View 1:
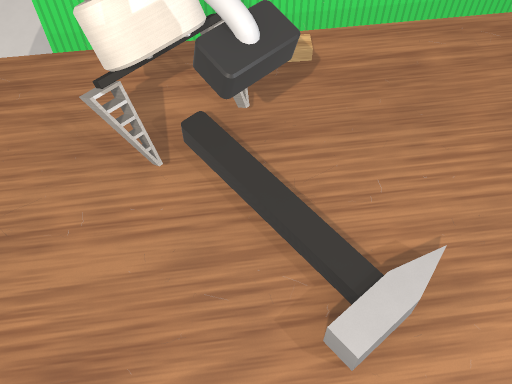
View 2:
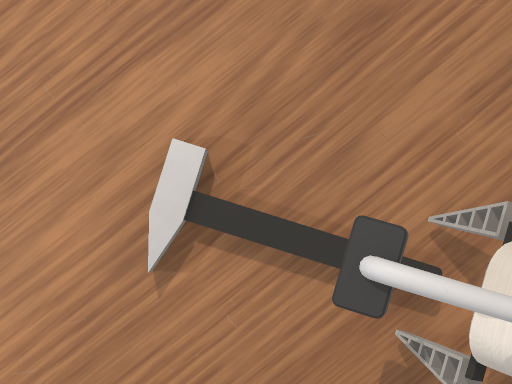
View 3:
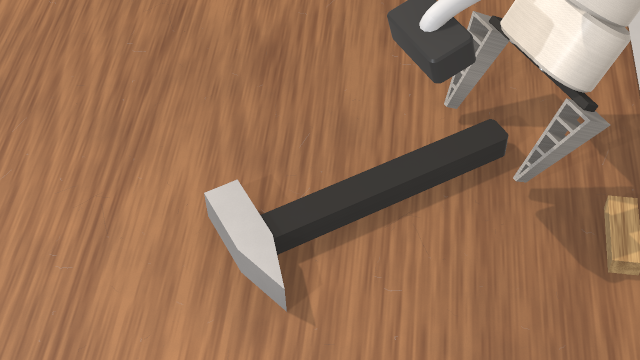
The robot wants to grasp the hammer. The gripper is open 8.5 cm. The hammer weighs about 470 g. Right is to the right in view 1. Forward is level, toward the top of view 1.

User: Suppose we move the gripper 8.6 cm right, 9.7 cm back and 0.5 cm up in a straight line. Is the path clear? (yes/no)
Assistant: yes
